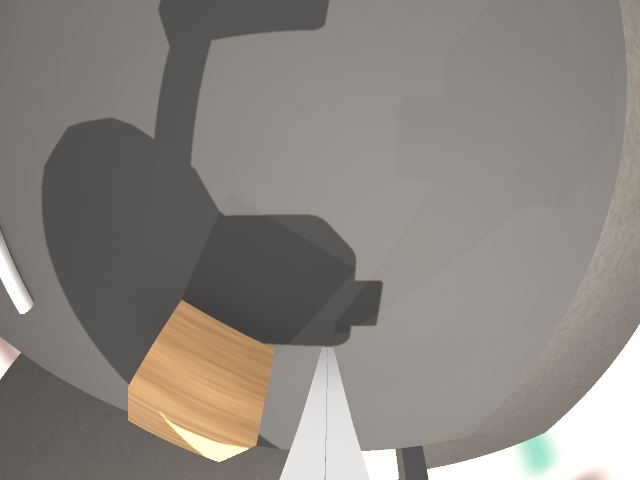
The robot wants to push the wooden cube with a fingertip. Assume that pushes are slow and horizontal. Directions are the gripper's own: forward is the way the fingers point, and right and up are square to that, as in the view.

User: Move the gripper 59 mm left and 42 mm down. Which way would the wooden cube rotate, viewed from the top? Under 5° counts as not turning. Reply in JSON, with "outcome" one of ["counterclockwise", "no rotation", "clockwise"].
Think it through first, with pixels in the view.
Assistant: The push goes from [327, 350] to [236, 385].
In the view, it goes mostly left.
The center of mass is at [197, 389]. Projected to the push's height, it's at [208, 361].
The push's line passes below the center of mass.
Pushing left, below the center of mass, turns it clockwise.
Answer: {"outcome": "clockwise"}

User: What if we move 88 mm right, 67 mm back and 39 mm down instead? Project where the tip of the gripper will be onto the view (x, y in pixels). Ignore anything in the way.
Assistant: [489, 468]

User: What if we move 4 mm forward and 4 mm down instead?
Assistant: [327, 350]
